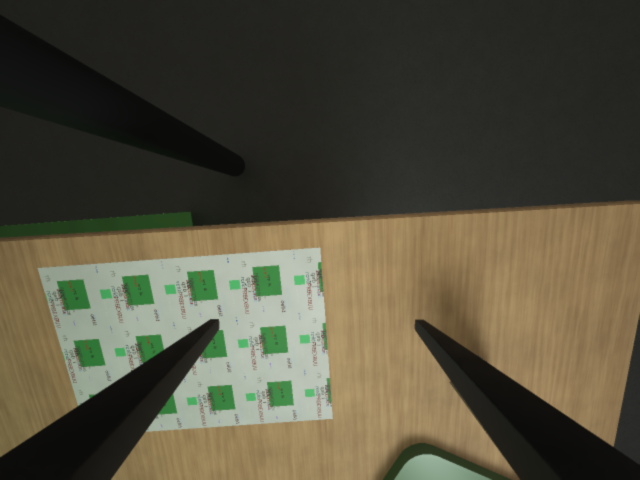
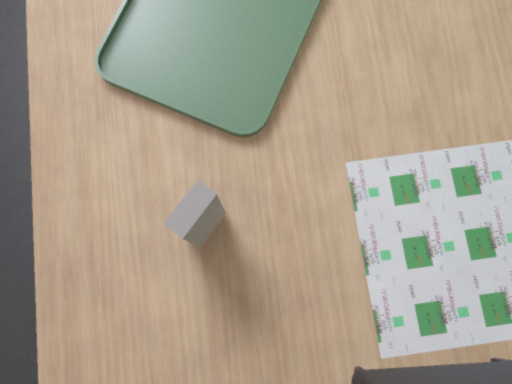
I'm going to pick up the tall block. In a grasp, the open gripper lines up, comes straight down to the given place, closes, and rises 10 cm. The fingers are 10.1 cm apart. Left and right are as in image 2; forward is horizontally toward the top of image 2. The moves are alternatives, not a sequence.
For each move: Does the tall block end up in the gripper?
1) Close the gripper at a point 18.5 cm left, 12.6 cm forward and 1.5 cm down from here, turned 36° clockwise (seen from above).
Yes.
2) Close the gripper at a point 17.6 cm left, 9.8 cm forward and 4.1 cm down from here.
No.
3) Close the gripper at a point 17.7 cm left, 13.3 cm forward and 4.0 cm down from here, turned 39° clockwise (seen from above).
Yes.
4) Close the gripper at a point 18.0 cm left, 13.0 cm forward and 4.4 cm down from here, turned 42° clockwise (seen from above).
Yes.
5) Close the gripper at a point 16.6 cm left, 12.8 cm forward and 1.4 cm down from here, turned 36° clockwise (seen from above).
Yes.
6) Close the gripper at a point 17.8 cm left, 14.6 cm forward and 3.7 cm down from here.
No.
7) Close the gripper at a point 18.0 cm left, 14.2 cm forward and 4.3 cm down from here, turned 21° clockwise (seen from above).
Yes.
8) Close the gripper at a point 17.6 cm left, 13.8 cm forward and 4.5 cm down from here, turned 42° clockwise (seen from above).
Yes.
